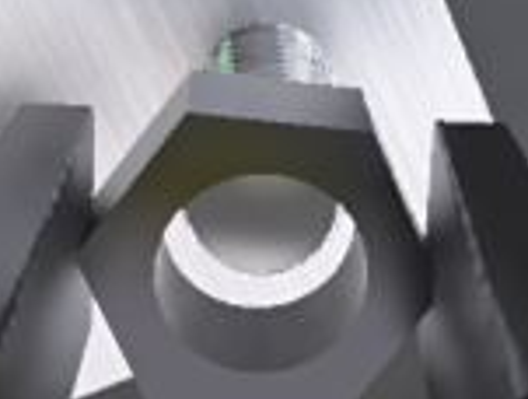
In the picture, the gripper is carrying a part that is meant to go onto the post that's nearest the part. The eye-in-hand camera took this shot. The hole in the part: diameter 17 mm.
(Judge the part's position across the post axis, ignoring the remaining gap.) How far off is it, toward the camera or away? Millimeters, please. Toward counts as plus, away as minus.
+3 mm

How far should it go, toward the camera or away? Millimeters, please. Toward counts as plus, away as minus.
-3 mm

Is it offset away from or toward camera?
Toward
